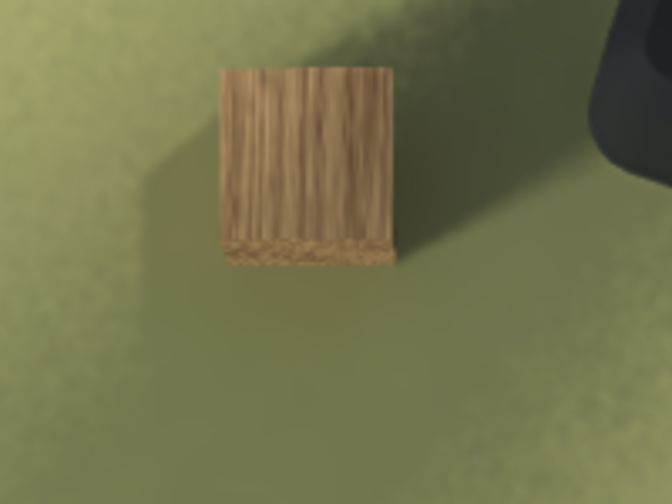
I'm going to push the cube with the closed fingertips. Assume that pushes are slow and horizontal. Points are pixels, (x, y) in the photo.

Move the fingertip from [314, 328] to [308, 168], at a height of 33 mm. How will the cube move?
It slides along with almost no turn.
